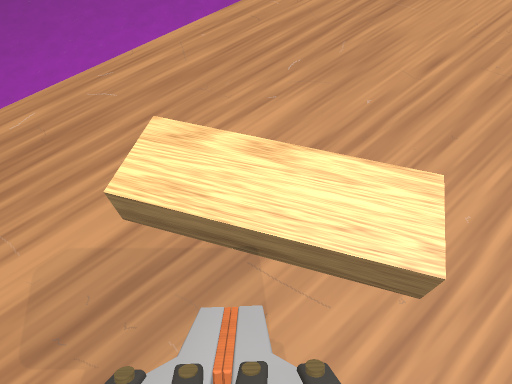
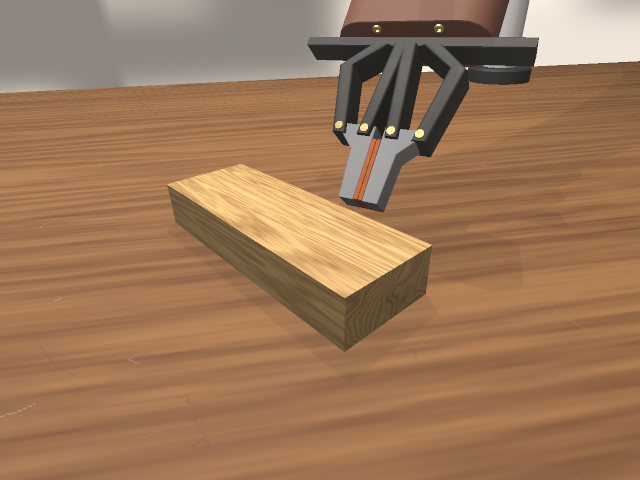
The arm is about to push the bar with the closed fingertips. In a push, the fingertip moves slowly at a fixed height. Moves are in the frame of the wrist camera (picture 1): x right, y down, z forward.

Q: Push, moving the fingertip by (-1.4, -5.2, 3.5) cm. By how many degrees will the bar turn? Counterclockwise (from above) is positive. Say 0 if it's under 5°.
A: -28

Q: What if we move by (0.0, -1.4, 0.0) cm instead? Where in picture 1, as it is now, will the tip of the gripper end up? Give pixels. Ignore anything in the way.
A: (232, 286)

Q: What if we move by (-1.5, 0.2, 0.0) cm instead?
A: (189, 331)

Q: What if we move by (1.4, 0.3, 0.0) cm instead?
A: (272, 333)

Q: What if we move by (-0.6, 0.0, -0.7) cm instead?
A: (212, 334)

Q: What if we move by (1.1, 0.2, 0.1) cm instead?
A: (263, 332)
